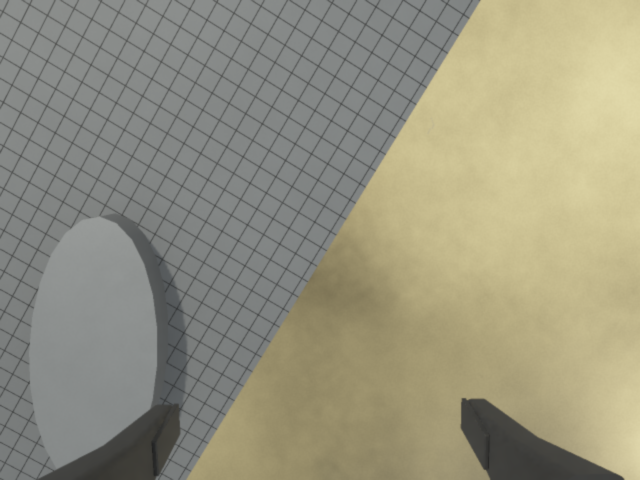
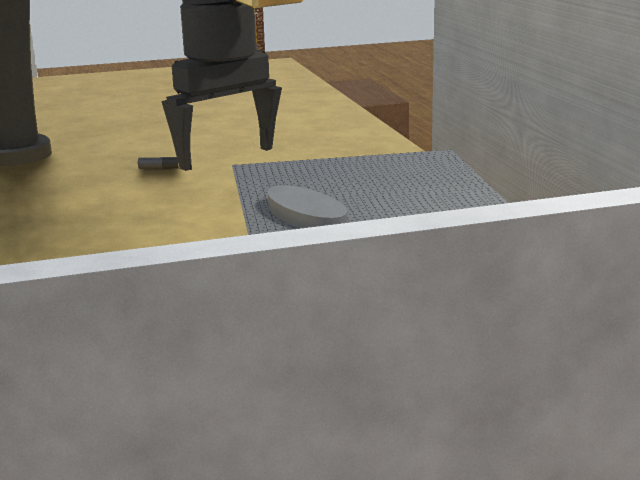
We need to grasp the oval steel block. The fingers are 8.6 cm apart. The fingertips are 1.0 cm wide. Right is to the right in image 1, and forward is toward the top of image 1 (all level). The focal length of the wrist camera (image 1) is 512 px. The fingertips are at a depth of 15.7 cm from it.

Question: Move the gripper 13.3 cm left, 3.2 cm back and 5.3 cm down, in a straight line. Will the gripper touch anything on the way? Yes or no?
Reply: No
